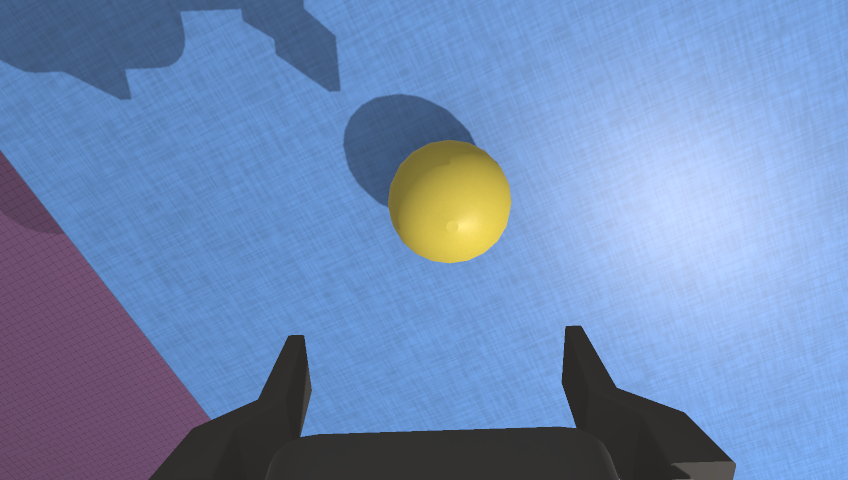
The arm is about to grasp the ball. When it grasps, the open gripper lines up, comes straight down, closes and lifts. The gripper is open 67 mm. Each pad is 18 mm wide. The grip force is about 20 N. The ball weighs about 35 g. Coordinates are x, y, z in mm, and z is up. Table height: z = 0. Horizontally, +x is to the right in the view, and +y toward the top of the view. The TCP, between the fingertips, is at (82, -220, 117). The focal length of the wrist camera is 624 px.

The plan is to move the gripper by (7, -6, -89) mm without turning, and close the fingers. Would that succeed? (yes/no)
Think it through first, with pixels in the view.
Open fingertips: (363, 240) and (532, 234)
Their height above the table: 28 mm
Way in: clear.
The fingers overlap it by 20 mm from their tips.
Width at the pads: 45 mm
Once gripped, the pads press on it about 15° from head-on.
Weight: about 35 g
Center of mass: (449, 202), 13 mm horizontally from the middle of where it's gripped
The pads can hold that.
Answer: yes

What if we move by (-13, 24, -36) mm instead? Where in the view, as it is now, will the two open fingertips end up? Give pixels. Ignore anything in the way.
(279, 226) and (502, 218)

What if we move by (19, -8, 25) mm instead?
(373, 455) and (662, 446)

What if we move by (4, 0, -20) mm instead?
(333, 322) and (562, 314)

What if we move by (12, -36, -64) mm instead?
(375, 340) and (552, 334)
